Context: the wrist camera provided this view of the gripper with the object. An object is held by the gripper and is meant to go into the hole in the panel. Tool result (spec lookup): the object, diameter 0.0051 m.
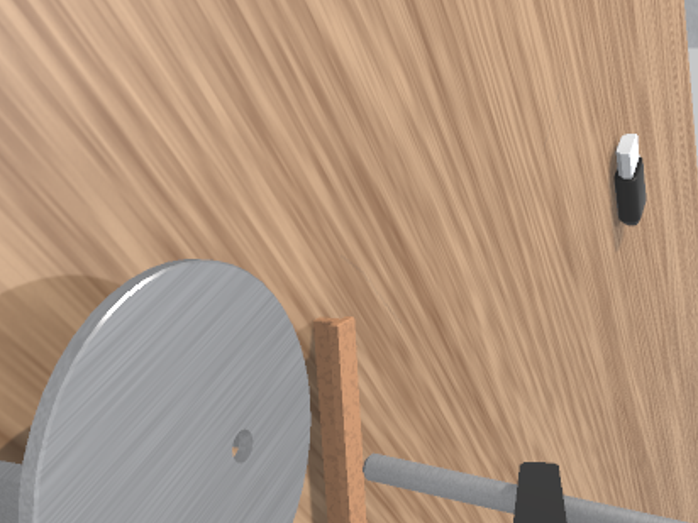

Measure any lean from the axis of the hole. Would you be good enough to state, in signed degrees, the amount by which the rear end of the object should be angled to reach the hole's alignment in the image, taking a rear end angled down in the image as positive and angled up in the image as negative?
-4°

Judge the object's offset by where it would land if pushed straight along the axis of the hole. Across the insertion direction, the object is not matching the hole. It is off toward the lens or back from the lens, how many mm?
Back from the lens, 16 mm.

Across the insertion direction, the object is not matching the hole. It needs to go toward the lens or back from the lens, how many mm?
Toward the lens, 16 mm.
